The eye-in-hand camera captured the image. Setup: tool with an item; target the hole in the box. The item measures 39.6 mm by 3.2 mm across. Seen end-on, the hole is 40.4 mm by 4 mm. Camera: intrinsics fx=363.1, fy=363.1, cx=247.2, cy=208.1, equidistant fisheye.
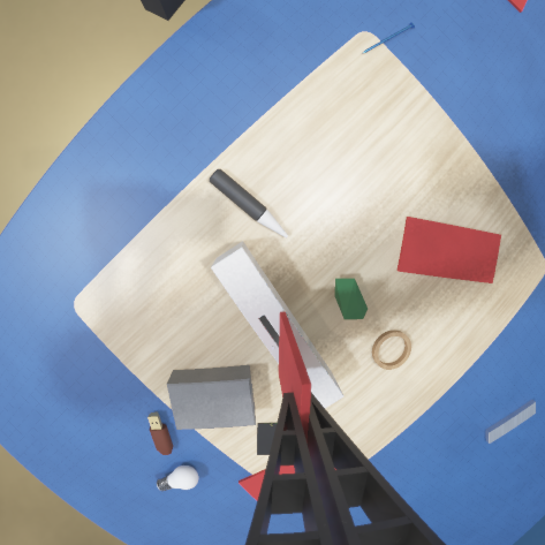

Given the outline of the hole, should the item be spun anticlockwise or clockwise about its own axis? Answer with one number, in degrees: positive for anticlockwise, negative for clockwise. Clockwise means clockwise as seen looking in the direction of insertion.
+33

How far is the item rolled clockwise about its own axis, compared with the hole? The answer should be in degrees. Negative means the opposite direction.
+33

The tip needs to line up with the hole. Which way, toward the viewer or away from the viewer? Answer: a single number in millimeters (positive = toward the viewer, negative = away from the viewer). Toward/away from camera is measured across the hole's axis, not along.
-0.6
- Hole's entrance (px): (280, 343)
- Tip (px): (281, 343)
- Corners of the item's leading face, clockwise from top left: (279, 311), (285, 311), (283, 373), (278, 373)
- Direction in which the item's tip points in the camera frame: [0.00, 0.00, 1.00]
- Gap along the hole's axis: 2.8 mm
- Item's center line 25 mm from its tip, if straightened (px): (286, 360)
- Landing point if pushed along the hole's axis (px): (281, 342)
